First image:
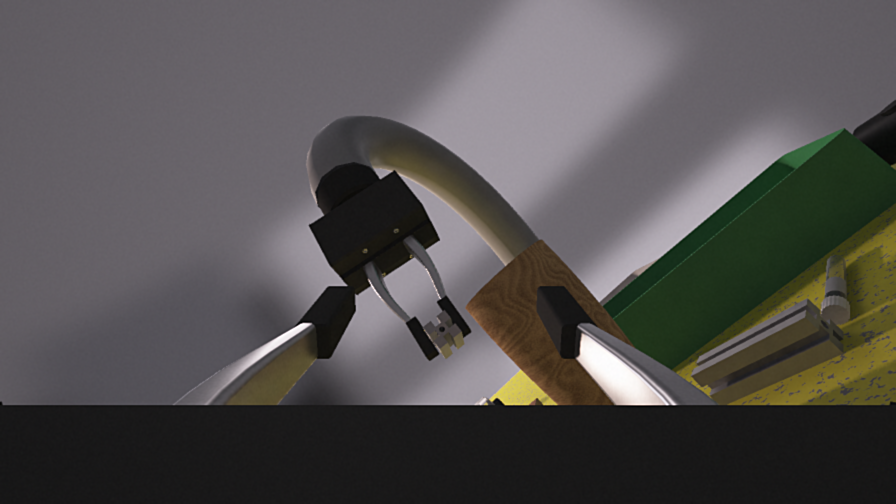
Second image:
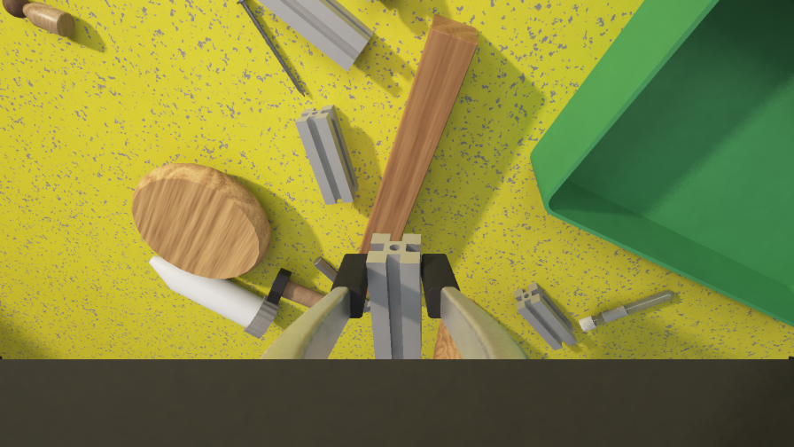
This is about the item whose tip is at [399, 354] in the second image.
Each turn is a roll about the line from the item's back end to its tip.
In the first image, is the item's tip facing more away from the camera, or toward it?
Toward

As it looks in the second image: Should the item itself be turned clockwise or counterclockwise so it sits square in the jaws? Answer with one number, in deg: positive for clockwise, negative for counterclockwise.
-4.8

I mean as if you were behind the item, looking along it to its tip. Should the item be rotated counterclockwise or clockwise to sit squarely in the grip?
Counterclockwise

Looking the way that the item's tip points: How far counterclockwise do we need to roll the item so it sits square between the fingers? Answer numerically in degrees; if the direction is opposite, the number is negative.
4.8
